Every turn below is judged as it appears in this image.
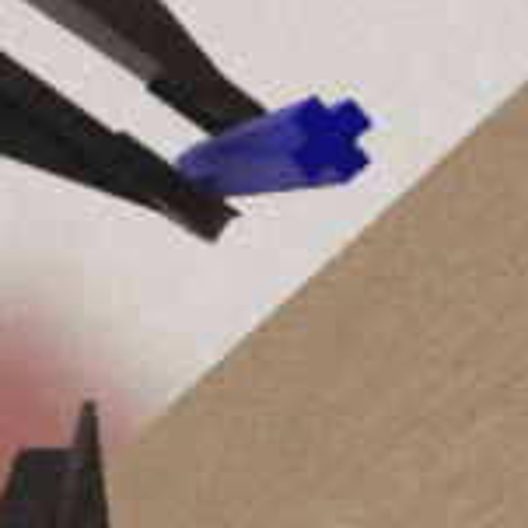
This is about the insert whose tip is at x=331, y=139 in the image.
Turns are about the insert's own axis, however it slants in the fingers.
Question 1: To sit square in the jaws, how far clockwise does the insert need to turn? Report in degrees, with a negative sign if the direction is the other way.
-13.3

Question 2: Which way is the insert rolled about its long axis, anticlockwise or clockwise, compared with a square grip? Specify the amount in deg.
13.3° clockwise
